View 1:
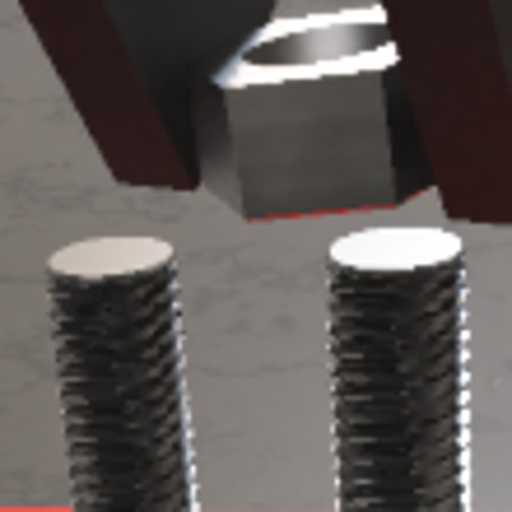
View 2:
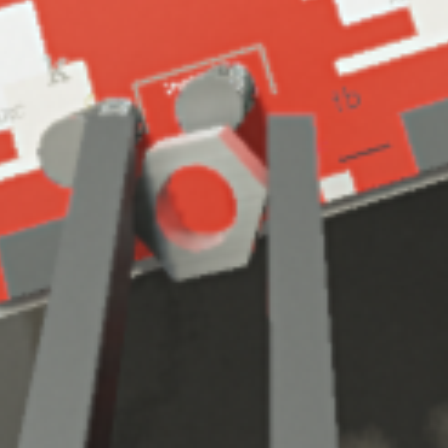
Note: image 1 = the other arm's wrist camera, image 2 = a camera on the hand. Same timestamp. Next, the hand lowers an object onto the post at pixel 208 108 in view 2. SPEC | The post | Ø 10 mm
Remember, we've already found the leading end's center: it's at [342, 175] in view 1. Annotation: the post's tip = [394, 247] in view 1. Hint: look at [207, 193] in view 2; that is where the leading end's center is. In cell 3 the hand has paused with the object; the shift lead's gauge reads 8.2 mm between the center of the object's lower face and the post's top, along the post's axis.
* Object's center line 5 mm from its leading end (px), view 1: [332, 98]
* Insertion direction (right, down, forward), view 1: [0.11, 0.89, 0.43]
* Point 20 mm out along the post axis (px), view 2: [193, 122]
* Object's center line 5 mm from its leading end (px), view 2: [200, 201]
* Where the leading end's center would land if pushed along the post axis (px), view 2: [213, 183]
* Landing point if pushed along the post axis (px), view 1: [347, 296]

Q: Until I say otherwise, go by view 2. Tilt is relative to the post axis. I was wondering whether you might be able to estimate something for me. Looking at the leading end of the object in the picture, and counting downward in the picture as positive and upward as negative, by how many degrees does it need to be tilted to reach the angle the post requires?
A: +3°

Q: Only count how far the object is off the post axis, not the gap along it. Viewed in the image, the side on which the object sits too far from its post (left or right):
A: Right

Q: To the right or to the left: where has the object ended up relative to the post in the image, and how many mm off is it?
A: To the right, 0.7 mm

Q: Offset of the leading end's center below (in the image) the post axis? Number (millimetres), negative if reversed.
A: 10.2

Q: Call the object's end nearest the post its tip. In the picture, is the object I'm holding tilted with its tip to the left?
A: No
